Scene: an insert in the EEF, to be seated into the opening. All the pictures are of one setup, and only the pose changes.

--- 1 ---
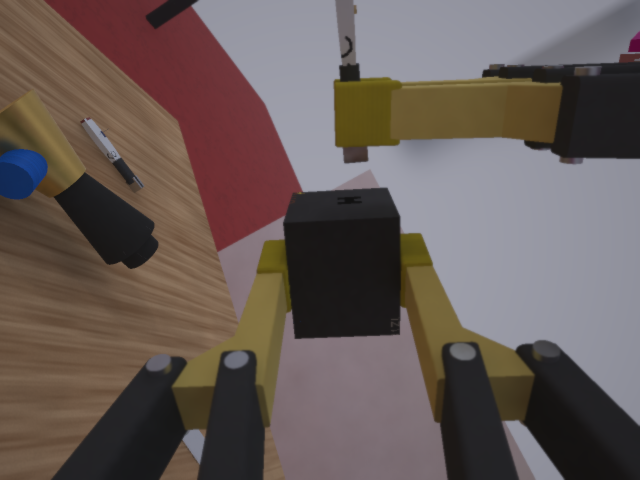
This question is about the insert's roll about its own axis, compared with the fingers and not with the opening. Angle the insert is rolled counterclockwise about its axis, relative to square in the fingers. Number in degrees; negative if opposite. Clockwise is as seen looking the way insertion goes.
-2
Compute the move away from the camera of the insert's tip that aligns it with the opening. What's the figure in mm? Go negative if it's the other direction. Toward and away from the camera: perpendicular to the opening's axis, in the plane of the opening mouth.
0
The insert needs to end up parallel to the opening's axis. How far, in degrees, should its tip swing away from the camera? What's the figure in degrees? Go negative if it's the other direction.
-3
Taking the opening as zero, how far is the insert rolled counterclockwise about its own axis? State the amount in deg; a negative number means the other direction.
-2
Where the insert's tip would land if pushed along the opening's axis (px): [357, 199]
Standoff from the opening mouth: 12 mm

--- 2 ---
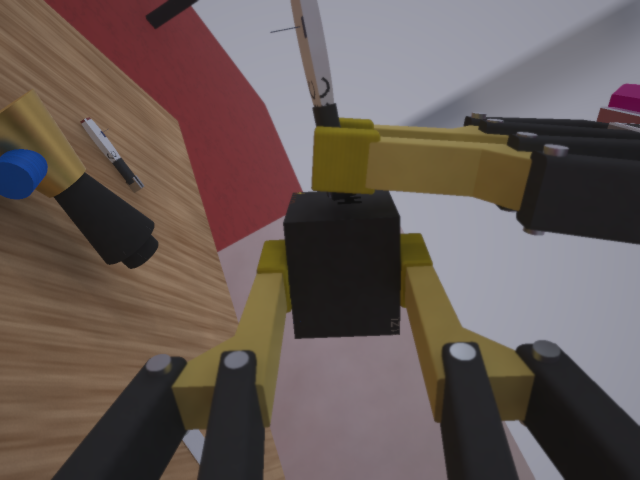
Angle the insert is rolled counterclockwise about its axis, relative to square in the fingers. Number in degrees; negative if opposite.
+17
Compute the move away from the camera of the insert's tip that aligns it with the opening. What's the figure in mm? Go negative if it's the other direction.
+4
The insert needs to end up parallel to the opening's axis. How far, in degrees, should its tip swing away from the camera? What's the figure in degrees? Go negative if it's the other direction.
+2
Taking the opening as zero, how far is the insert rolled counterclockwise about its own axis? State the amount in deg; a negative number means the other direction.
+16
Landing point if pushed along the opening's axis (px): [342, 204]
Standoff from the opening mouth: 2 mm

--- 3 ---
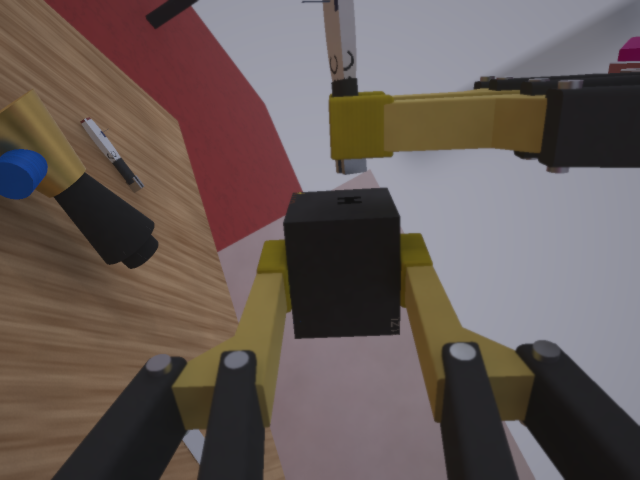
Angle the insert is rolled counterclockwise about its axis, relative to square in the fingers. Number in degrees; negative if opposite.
+22
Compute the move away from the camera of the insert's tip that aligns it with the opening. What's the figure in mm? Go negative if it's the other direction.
-1
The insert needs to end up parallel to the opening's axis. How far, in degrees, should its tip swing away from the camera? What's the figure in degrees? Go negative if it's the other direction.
+6
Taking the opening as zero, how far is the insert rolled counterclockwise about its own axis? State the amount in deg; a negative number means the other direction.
+22
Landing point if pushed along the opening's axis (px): [352, 199]
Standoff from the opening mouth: 8 mm

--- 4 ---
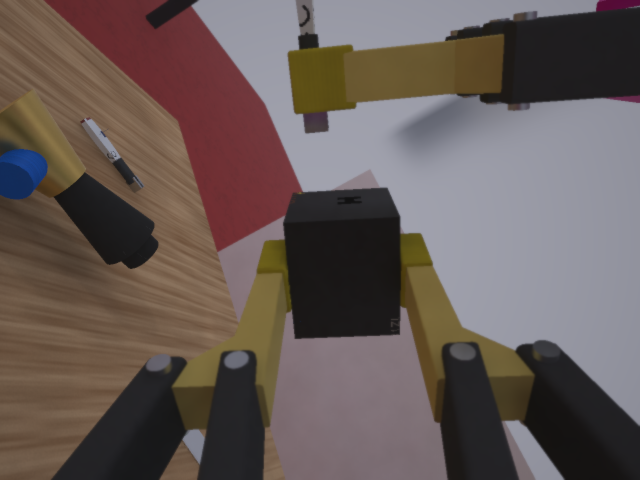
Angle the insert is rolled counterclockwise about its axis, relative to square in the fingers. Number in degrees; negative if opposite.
0
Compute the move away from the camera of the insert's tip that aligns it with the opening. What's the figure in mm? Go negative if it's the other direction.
-6
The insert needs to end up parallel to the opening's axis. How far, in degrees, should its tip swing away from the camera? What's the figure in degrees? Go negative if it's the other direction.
-1
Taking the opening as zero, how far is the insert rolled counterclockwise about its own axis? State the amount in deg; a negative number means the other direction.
0
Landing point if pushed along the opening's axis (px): [321, 196]
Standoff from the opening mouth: 19 mm

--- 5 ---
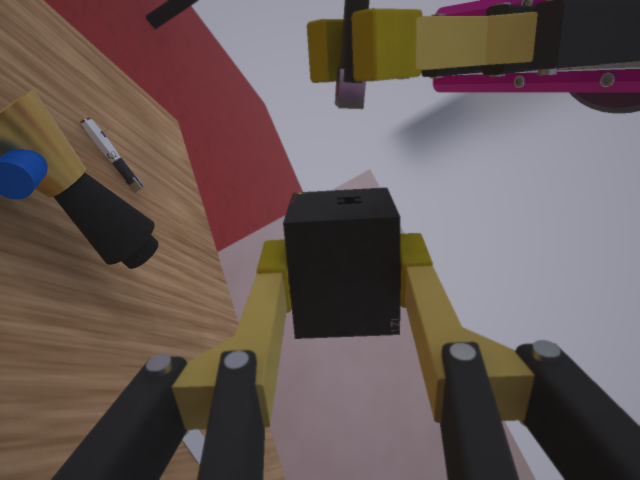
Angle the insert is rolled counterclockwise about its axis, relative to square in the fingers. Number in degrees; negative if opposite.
-30
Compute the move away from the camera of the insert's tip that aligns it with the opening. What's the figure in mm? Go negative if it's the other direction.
+1
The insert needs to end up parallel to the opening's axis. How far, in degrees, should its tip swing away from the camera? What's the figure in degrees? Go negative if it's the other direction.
-3
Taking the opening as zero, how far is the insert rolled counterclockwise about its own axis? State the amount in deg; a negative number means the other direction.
+8
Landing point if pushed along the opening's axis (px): [352, 201]
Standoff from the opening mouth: 26 mm

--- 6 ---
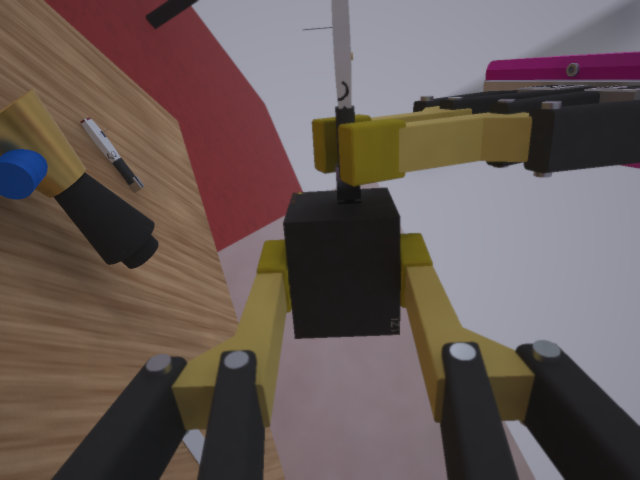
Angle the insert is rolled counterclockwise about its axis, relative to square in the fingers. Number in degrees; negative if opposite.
-25
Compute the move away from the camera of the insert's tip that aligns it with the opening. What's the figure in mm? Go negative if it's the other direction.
0
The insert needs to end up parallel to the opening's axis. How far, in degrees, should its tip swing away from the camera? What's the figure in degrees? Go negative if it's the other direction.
0
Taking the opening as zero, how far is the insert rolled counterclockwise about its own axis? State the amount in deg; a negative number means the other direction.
0
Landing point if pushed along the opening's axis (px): [349, 200]
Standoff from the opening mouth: 1 mm

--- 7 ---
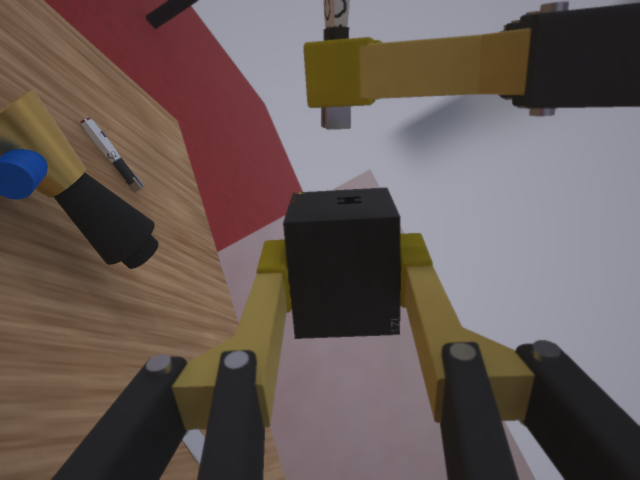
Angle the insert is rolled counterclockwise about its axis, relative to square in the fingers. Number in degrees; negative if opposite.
+29
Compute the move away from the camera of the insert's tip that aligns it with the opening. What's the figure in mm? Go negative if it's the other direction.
-2
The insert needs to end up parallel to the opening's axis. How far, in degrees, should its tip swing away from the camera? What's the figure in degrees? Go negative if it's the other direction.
0
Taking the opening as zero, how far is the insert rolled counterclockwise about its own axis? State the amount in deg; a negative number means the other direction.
+16
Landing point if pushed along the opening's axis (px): [339, 199]
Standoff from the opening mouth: 20 mm

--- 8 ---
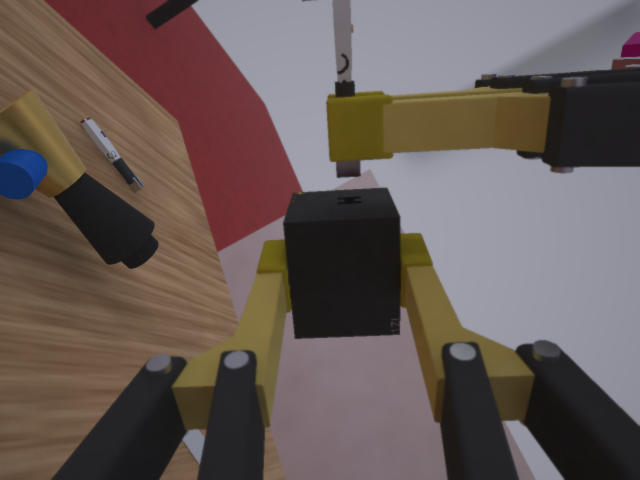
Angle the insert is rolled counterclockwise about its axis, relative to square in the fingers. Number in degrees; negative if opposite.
0
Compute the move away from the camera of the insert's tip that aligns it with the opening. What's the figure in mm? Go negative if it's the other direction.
0
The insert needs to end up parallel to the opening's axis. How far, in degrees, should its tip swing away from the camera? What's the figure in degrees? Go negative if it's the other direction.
0
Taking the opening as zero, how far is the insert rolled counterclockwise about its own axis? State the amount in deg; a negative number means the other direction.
0
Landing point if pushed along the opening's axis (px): [349, 200]
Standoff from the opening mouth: 8 mm
